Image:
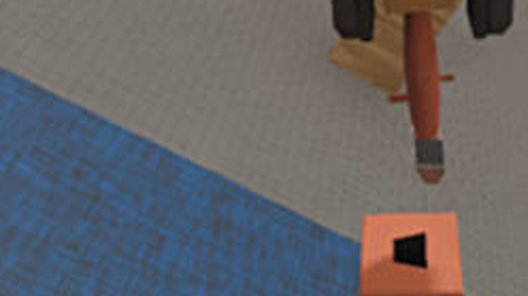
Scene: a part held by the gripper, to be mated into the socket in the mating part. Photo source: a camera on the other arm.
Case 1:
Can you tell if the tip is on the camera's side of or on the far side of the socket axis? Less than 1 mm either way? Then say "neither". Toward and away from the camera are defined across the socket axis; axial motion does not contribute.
Far side
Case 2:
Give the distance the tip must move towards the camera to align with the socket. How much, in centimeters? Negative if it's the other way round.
0.27
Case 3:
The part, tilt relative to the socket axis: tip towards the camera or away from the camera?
Towards
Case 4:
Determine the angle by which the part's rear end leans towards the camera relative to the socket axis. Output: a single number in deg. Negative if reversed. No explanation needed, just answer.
-6
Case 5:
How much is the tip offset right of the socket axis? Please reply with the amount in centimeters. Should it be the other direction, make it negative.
0.31
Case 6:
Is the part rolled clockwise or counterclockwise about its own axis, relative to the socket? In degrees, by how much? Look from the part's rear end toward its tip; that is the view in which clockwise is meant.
4° counterclockwise
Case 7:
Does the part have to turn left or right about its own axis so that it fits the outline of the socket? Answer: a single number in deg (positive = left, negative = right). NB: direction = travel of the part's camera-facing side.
4
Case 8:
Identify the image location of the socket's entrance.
(409, 250)
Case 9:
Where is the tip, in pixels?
(430, 178)
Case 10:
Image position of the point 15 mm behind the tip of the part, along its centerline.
(422, 84)
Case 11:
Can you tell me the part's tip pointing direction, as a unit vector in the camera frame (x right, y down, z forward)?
[0.10, 0.90, 0.43]
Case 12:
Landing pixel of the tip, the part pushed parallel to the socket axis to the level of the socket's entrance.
(430, 238)
